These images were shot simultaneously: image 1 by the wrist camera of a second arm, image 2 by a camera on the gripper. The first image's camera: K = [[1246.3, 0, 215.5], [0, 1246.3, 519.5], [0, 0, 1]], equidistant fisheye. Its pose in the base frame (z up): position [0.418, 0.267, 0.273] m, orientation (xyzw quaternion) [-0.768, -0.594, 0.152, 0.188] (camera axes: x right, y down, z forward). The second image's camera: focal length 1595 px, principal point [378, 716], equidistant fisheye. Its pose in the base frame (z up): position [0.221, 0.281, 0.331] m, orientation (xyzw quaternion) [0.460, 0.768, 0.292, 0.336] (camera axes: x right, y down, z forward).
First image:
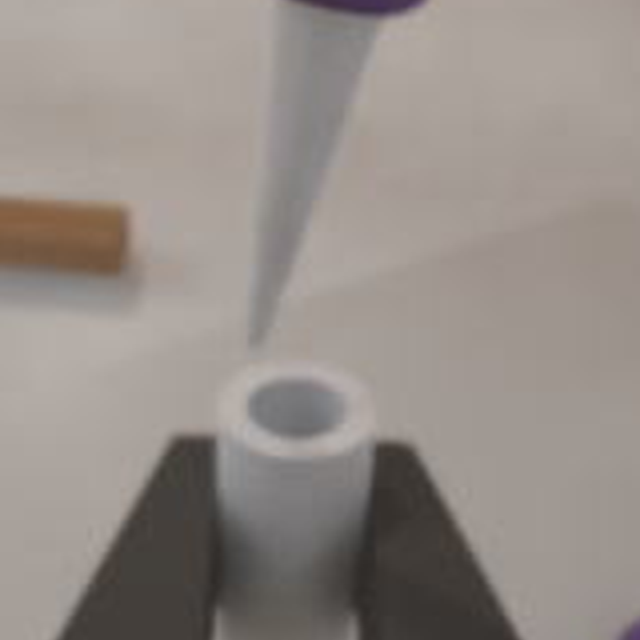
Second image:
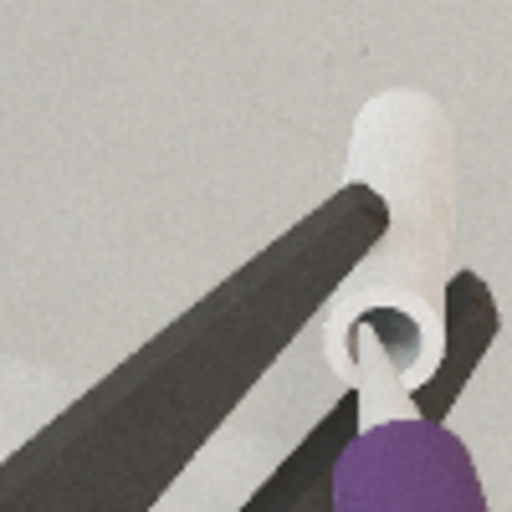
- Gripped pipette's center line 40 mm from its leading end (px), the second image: [408, 498]
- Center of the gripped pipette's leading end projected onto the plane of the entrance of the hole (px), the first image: [252, 395]
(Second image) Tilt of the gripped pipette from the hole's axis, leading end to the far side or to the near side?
Near side
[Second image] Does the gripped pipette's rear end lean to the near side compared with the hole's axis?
No
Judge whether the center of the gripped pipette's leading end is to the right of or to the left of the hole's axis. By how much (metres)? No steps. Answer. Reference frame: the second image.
Left, 0.003 m
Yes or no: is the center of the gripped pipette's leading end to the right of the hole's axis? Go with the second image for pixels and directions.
No
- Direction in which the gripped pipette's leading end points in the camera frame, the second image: [-0.12, -0.64, 0.76]
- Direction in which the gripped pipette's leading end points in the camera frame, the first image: [-0.17, 0.75, 0.64]
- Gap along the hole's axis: 0.006 m
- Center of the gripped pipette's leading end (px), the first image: [253, 343]
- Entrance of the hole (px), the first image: [297, 407]
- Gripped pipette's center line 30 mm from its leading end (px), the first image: [319, 50]
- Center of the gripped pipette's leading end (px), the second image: [365, 329]
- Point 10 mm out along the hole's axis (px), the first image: [301, 322]
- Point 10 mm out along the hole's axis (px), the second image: [381, 372]
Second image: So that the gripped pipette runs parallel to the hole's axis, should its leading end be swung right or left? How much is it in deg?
Right, 9 deg
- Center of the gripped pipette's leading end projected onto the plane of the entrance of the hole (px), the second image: [367, 311]
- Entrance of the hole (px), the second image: [384, 341]
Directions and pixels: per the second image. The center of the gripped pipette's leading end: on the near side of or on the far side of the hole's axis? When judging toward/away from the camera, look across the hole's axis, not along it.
Near side
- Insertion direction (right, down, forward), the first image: [0.00, 0.74, 0.68]
